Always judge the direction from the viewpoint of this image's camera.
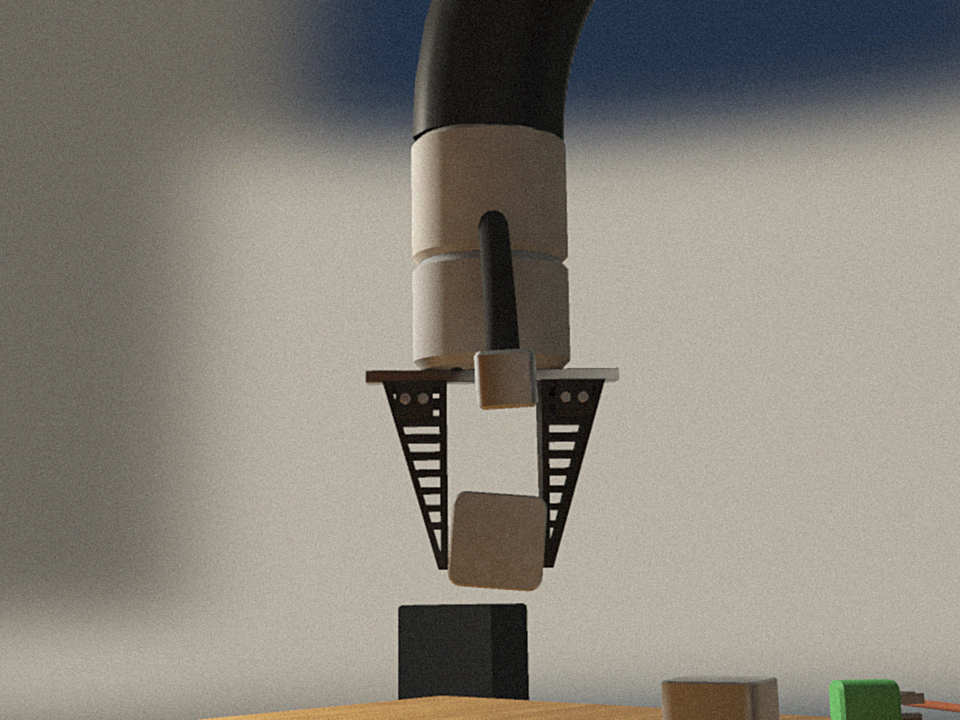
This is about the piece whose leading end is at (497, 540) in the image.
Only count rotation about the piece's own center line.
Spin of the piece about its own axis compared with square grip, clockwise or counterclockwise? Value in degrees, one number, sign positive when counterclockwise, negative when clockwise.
-5
